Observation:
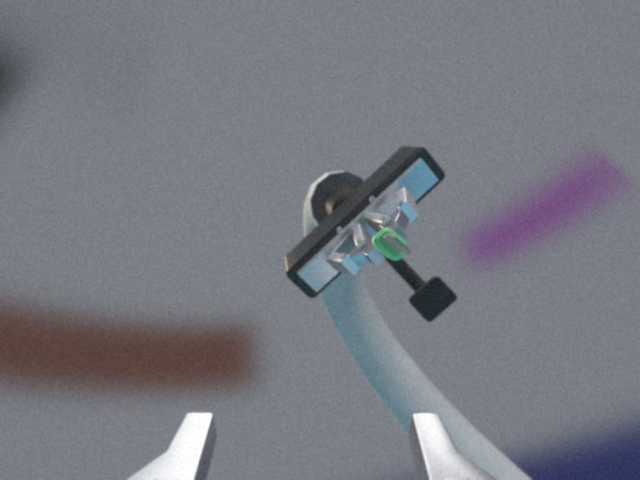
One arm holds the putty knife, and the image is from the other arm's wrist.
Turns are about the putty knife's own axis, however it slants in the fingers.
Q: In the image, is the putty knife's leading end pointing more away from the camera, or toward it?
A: Toward
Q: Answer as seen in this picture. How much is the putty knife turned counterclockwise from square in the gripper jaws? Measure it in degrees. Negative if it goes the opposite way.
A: 4
